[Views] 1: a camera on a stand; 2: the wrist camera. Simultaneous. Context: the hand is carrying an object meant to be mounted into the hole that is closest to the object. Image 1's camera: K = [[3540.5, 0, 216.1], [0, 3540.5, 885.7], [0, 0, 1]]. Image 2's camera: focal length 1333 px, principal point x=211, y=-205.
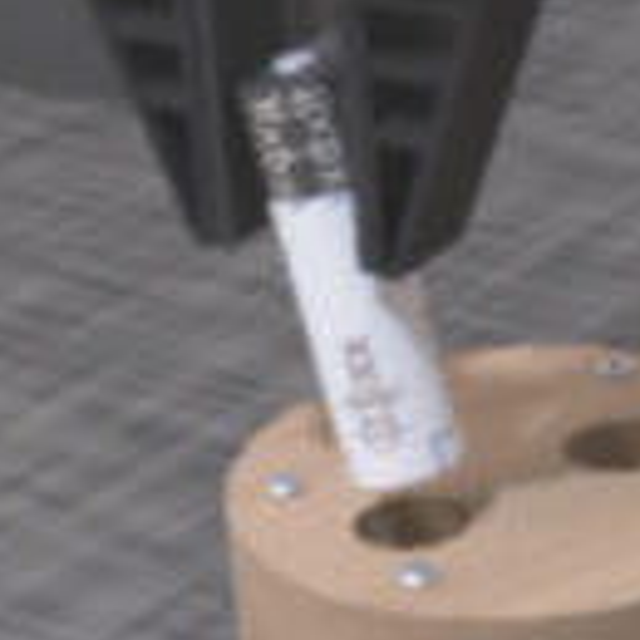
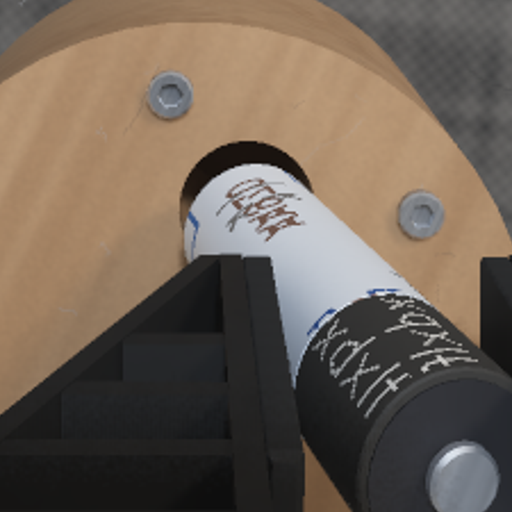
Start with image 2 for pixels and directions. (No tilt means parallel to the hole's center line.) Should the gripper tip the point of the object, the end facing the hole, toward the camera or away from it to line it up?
Away from it
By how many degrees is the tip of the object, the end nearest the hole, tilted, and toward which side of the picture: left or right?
14° to the left
